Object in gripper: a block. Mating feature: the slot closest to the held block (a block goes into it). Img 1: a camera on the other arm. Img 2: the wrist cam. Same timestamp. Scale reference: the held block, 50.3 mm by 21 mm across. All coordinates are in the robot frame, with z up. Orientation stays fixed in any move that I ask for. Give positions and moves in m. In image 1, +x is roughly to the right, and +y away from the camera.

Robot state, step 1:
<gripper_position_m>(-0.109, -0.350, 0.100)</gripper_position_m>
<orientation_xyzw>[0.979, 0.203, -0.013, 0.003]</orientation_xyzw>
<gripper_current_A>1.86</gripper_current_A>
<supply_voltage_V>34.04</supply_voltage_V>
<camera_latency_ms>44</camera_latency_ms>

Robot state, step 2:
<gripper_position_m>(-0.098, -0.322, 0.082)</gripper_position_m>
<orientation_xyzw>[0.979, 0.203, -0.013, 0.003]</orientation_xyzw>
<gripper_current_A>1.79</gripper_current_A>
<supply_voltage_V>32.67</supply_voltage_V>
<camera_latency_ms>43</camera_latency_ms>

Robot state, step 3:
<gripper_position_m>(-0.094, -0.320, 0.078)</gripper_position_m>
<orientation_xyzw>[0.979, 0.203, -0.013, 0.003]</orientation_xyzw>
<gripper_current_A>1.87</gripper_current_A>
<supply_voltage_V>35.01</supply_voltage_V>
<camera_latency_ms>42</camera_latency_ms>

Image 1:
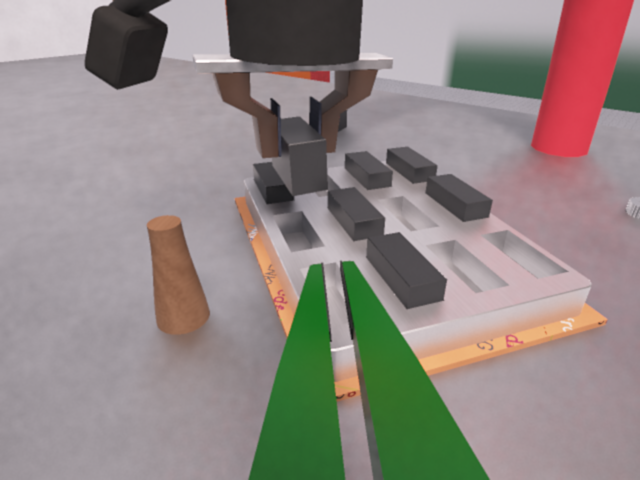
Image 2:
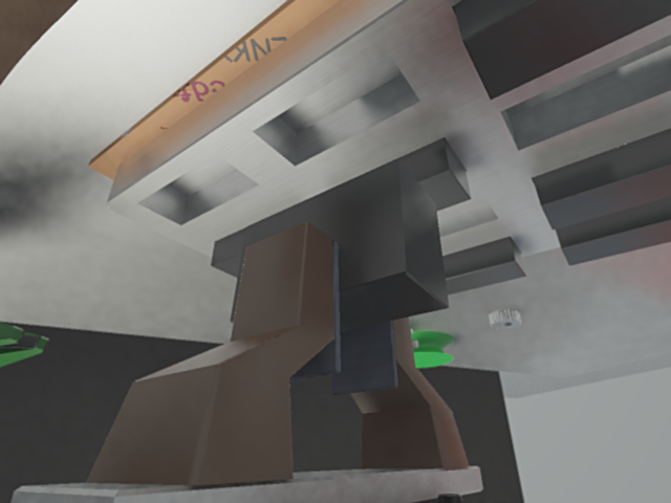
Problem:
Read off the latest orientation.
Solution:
[0.979, 0.203, -0.013, 0.003]
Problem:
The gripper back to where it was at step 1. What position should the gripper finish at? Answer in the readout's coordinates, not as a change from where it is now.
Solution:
(-0.109, -0.350, 0.100)
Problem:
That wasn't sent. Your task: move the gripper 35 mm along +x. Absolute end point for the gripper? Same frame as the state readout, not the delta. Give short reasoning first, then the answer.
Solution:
Now at (-0.094, -0.320, 0.078)
Move by (0.035, 0.000, 0.000)
x: -0.094 + 0.035 = -0.059
y: -0.320 + 0.000 = -0.320
z: 0.078 + 0.000 = 0.078
=> (-0.059, -0.320, 0.078)
